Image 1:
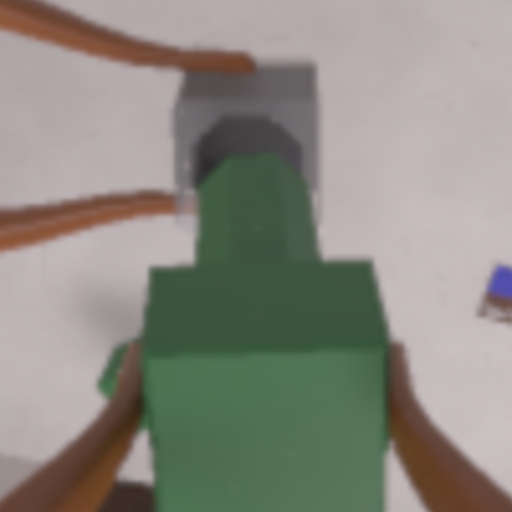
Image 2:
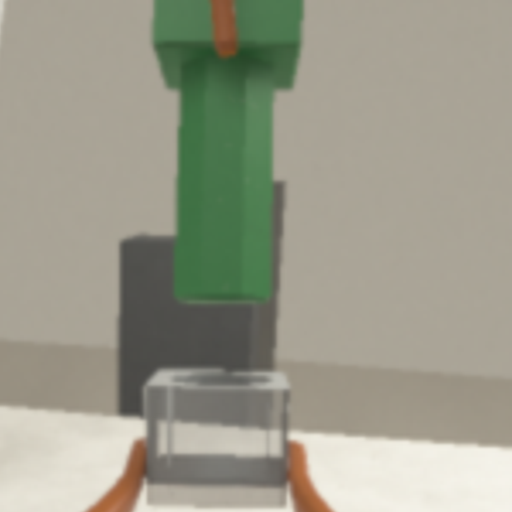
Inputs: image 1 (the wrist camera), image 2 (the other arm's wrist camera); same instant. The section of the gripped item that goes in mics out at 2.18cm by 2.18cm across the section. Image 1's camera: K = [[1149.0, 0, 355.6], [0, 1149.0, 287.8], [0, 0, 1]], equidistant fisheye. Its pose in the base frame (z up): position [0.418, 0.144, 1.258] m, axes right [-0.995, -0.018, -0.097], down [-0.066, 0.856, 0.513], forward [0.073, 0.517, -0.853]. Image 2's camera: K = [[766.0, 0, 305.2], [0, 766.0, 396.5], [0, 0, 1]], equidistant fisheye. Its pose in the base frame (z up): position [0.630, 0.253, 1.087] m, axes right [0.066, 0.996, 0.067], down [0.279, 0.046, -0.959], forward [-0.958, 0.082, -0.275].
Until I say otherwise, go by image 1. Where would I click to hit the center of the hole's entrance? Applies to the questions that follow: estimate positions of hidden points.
[246, 167]
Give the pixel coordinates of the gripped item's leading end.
[254, 203]
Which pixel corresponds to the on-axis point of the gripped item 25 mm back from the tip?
[257, 261]
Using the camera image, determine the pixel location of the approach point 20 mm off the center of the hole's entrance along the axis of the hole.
[242, 208]
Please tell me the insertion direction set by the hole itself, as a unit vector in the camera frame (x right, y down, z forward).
[-0.04, -0.50, 0.87]
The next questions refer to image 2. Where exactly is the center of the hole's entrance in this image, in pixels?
[219, 378]
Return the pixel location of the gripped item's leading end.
[223, 302]
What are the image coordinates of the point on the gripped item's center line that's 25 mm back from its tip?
[224, 195]
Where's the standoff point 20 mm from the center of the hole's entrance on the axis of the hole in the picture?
[222, 291]
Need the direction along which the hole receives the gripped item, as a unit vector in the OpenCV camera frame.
[-0.03, 0.99, 0.14]
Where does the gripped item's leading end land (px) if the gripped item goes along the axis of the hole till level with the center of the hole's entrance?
[221, 377]
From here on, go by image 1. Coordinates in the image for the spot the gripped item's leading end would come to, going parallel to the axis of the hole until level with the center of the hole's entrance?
[257, 168]
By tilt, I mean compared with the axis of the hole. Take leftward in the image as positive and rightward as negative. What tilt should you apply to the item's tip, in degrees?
-3°
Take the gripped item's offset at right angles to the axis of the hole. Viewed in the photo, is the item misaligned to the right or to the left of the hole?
Right
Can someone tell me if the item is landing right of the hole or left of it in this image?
It's landing right of it.
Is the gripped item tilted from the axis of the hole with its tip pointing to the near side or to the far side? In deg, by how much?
1 degree to the far side
